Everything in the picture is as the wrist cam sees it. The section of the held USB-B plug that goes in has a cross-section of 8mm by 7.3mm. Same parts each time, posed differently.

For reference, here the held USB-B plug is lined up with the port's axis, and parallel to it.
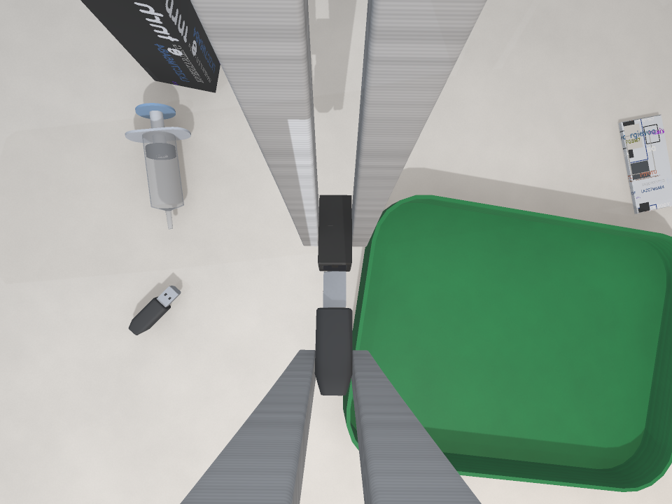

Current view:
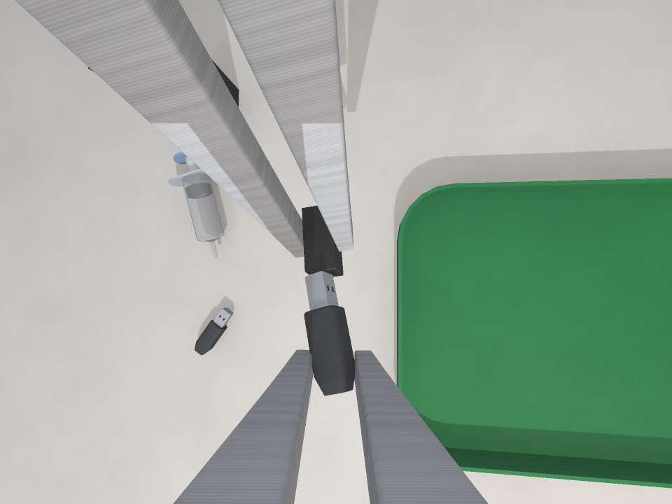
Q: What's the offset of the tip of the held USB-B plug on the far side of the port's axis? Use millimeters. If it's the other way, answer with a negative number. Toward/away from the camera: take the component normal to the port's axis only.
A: -4
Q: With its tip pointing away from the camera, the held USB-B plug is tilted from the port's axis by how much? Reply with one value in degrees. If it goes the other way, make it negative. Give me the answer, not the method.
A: 2
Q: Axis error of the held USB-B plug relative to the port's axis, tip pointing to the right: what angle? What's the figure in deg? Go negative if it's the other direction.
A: -6
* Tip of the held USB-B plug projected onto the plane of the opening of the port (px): [317, 271]

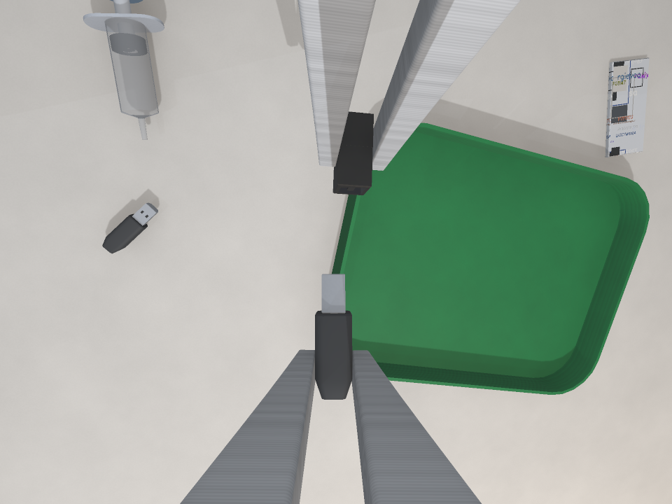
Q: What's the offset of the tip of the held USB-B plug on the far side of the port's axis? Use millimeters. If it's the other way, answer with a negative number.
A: -3
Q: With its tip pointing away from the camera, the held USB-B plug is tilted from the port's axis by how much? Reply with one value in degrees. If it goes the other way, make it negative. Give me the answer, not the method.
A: -1
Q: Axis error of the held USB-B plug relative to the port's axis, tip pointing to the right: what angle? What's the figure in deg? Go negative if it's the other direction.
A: -2
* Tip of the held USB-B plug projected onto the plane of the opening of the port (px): [336, 188]
